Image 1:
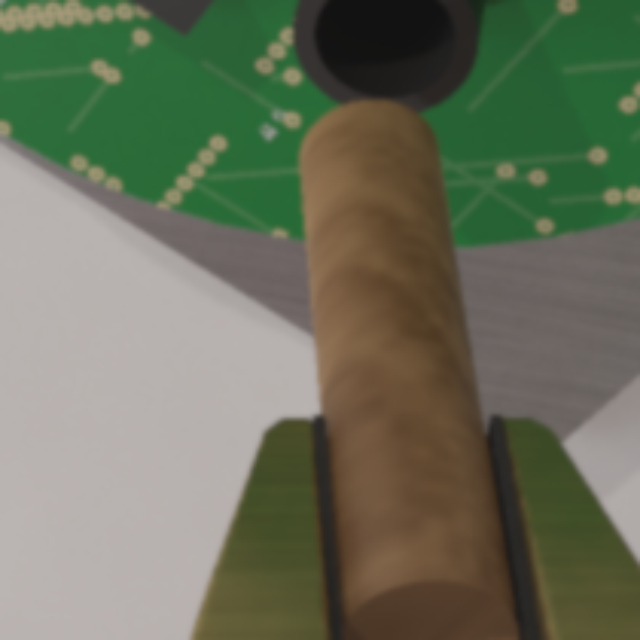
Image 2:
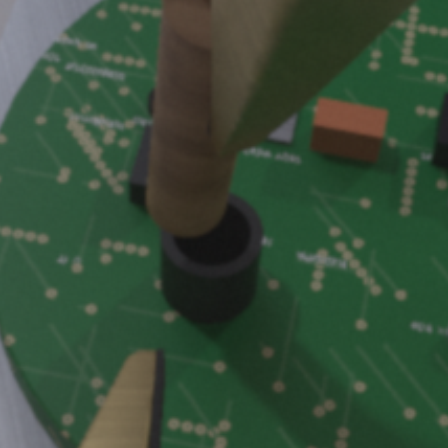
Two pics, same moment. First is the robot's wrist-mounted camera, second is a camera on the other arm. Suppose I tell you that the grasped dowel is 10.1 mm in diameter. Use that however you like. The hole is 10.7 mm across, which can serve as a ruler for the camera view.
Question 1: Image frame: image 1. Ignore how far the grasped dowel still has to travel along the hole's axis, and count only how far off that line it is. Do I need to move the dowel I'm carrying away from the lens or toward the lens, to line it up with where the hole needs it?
I need to move it toward the lens.

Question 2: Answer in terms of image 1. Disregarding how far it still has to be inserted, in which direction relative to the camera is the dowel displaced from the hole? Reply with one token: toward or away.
away

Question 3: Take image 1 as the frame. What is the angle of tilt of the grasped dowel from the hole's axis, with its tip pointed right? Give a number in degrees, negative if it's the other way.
-11
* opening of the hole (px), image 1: (384, 38)
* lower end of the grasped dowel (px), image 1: (369, 157)
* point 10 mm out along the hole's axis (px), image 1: (369, 111)
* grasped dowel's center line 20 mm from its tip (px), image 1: (391, 337)
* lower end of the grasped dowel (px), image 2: (186, 199)
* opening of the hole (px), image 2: (211, 232)
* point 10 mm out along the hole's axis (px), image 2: (214, 190)
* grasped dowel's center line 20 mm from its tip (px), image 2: (197, 129)
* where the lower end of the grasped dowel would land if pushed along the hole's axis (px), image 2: (184, 241)
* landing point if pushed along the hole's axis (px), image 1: (384, 83)
